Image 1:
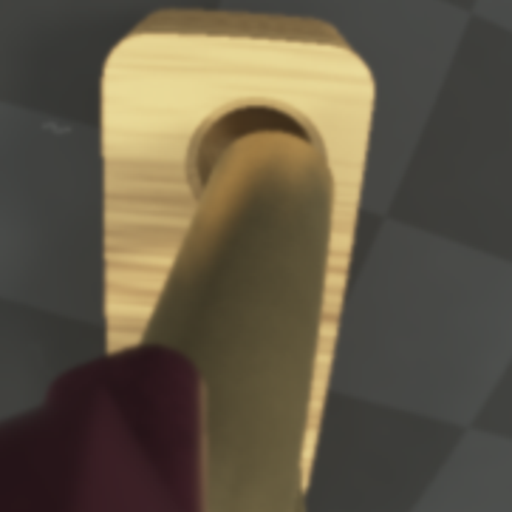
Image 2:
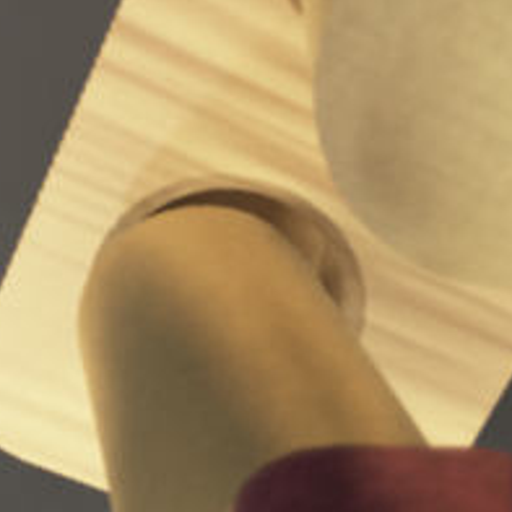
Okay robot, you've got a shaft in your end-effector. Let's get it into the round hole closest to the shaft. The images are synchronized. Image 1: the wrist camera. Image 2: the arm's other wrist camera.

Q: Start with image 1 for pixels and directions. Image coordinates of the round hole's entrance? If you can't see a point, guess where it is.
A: (256, 166)
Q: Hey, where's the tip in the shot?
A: (273, 188)
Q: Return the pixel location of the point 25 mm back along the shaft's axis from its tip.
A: (251, 271)
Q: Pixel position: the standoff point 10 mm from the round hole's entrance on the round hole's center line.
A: (257, 186)
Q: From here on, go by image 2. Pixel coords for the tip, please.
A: (200, 323)
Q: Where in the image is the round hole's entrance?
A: (227, 307)
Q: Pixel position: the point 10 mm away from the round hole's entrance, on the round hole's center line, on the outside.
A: (224, 353)
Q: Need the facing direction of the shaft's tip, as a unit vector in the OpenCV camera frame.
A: [-0.27, -0.39, 0.88]
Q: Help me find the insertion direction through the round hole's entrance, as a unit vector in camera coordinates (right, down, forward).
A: [-0.08, -0.45, 0.89]
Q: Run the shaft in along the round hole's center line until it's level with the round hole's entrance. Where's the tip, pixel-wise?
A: (204, 287)
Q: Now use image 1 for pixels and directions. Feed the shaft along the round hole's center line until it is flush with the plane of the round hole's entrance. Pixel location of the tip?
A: (271, 172)
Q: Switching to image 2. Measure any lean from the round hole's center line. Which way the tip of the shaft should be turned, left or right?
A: It should be turned to the right.
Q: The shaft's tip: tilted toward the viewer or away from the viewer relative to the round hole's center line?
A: away
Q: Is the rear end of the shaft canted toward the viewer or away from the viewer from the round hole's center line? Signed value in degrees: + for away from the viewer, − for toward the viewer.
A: -4
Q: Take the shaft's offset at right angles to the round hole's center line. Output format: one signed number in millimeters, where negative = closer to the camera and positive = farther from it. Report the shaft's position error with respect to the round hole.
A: -1.9
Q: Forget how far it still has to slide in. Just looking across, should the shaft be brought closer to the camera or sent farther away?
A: farther away
